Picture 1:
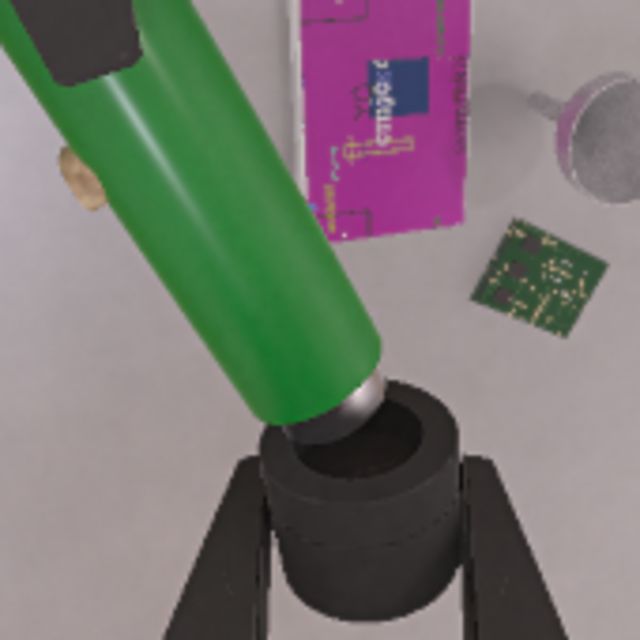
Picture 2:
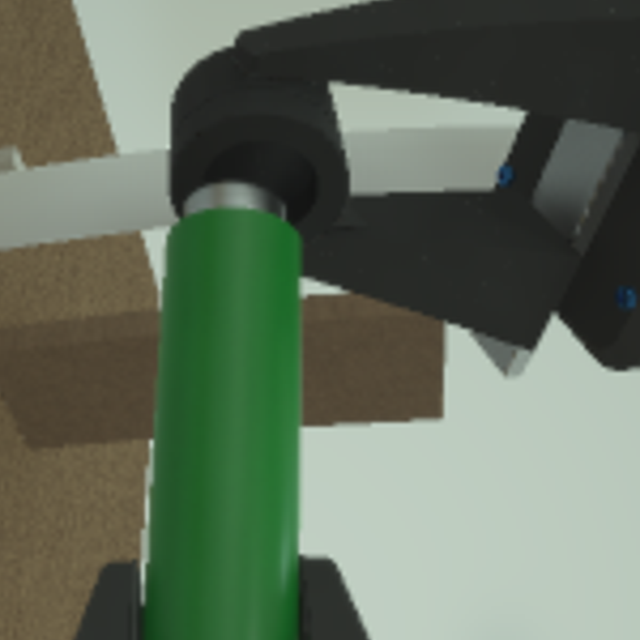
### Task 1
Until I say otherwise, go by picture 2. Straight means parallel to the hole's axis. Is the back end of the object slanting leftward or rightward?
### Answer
It slants leftward.
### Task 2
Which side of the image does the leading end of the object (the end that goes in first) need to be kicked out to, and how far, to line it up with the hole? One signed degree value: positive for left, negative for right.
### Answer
5°
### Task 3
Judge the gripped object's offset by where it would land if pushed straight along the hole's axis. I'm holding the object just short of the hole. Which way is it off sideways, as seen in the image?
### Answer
Left.
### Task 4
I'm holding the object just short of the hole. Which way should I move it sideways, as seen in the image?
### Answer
Right.
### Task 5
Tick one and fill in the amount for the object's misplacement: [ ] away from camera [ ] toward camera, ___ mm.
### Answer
Away from camera, 2 mm
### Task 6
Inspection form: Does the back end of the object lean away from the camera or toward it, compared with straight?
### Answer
The back end leans 20° away from the camera.
